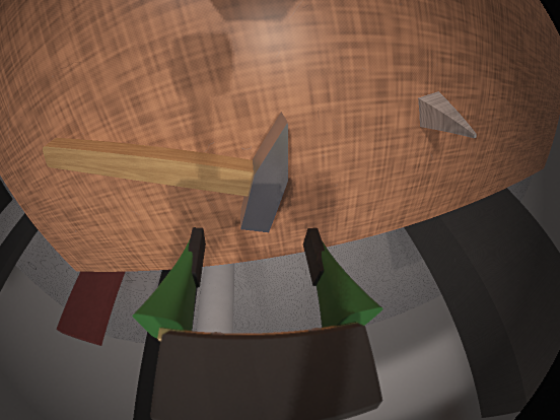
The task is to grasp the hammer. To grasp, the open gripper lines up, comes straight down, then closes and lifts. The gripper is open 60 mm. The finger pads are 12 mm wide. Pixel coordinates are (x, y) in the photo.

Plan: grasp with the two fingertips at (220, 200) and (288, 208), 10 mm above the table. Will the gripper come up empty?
No.
